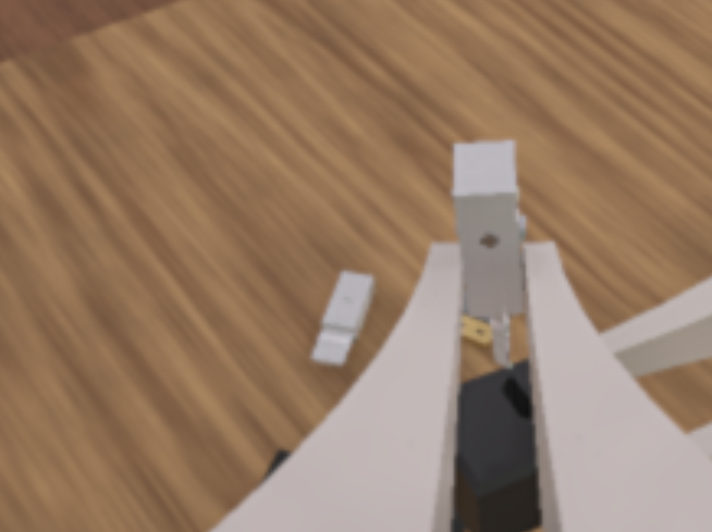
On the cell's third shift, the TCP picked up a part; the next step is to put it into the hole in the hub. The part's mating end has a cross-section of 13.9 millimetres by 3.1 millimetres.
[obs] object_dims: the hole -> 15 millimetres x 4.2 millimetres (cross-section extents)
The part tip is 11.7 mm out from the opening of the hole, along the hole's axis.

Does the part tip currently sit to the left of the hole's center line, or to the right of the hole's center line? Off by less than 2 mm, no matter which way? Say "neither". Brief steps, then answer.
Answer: Tip at [502, 344], hole at [519, 400]
Gap along the axis ≈ 11.7 mm
Pushed straight in, it lands at [504, 387]
Its miss has a component of 14.2 px to the left
Scale that way ≈ 4.81 px/mm
Offset = 14.2 / 4.81 = 3.0 mm
Answer: Left
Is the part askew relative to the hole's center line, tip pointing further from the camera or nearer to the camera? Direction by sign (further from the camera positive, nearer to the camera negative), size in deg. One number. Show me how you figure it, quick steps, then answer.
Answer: Tip at [502, 344]
30 mm back along its center line: [491, 235]
If it were straight, that would be at [494, 220]
The difference has a component of 13.5 px nearer to the camera
At about 2.95 px/mm, that's 13.5 / 2.95 = 4.6 mm
Its rear end leans asin(4.6 / 30) = 9° that way, so its tip points further from the camera
Answer: 9
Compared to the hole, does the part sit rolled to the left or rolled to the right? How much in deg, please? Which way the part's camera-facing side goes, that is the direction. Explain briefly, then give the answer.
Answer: Across its tip, its midline runs from [494, 344] to [509, 343]
Matched to the hole, that would run from [495, 347] to [508, 341]
So it's rolled about 25° to the left
Answer: Left, 25°
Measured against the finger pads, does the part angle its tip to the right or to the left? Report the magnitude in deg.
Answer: Right, 4°
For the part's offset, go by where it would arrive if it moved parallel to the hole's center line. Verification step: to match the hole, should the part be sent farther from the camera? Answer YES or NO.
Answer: NO
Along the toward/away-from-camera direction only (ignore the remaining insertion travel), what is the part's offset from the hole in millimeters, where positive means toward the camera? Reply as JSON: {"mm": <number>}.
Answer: {"mm": -4.1}
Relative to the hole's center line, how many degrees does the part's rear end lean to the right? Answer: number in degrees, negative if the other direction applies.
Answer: -1
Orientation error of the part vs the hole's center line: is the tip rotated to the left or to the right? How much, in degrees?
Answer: Right, 1°
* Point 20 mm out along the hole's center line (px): [515, 324]
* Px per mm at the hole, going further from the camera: 3.4
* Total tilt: 9°
